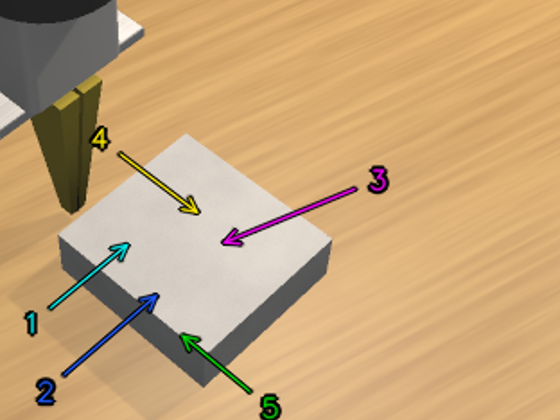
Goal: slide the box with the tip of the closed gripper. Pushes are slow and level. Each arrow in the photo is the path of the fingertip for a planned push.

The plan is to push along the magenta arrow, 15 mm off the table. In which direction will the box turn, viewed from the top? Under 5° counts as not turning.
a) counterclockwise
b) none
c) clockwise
b
